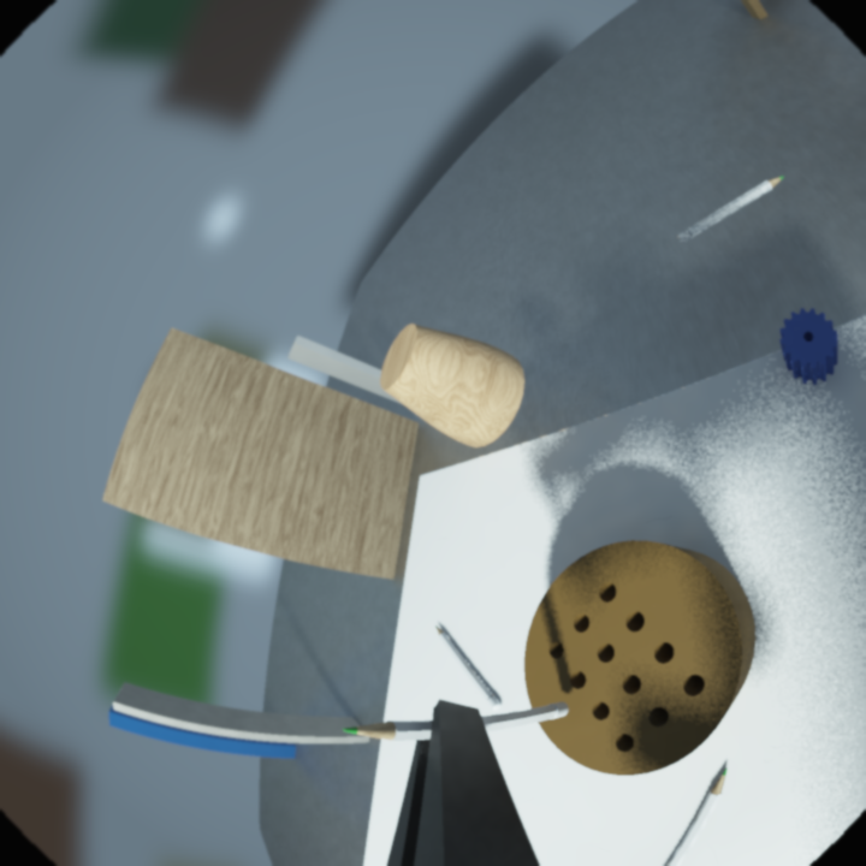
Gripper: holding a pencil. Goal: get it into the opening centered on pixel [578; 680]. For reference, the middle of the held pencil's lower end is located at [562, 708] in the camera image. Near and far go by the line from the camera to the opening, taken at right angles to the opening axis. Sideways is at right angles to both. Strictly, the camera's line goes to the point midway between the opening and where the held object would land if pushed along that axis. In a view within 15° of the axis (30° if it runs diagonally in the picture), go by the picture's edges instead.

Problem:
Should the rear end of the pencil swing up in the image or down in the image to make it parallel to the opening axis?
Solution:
Down
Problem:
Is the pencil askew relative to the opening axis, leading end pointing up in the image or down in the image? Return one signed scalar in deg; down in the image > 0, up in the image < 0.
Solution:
+4
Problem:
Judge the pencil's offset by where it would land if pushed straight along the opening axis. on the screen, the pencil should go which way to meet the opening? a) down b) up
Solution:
b
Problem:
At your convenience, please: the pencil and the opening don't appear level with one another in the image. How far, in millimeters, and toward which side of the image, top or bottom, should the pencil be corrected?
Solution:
Toward the top, 12 mm
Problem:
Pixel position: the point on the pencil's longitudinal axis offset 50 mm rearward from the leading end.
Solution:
[488, 723]
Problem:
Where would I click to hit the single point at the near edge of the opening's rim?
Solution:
[585, 677]
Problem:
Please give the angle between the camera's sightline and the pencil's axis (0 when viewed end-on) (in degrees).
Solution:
32°
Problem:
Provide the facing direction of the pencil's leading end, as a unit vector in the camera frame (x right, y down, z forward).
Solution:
[0.78, 0.42, 0.47]
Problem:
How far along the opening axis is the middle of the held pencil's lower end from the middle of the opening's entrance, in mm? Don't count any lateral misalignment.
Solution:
7 mm
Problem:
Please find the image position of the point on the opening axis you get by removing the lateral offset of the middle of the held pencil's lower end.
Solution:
[568, 682]
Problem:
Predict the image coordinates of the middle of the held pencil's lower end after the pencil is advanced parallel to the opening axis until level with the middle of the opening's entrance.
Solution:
[572, 705]
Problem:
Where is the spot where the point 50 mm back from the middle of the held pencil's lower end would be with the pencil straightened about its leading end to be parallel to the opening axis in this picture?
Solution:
[480, 732]
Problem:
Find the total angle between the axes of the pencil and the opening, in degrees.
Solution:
7°
